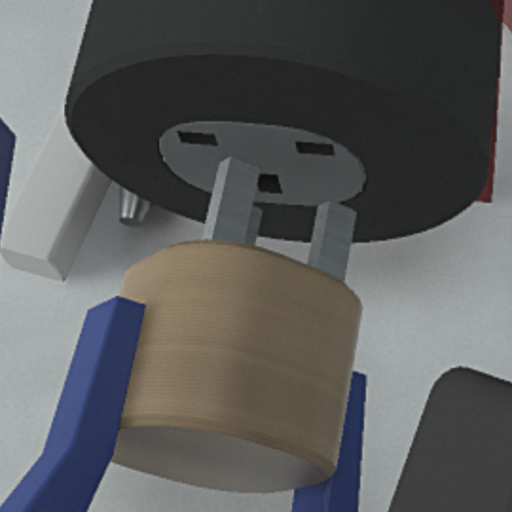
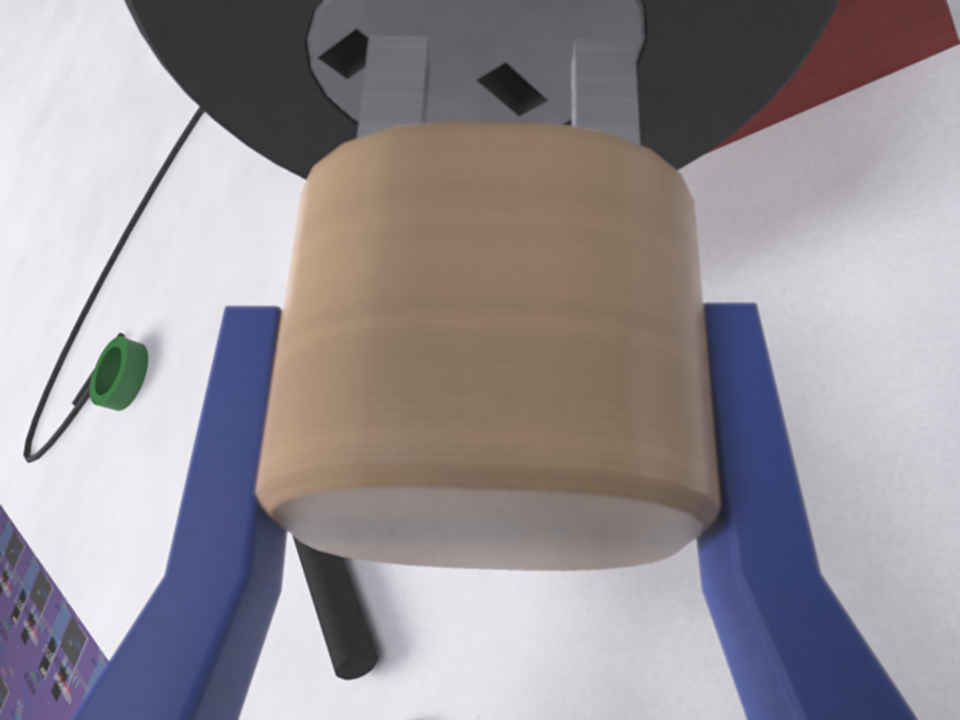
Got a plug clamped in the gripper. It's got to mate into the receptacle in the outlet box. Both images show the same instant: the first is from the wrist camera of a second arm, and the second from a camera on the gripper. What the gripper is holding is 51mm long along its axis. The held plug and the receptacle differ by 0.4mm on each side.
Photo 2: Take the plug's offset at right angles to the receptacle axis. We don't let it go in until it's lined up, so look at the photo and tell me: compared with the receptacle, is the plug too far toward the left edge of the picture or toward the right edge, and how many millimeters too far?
Toward the right edge, 3.2 mm
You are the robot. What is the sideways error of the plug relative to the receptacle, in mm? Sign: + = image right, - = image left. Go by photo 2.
+3.2 mm
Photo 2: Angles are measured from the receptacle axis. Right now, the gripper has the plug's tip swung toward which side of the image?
Right
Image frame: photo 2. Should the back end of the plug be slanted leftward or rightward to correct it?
It should be slanted rightward.
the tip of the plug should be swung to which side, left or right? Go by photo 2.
left
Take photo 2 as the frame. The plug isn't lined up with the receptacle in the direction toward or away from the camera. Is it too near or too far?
Too far
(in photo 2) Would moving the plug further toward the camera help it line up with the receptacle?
Yes
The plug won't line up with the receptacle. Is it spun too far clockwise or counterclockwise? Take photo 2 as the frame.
It's spun 39° too far clockwise.
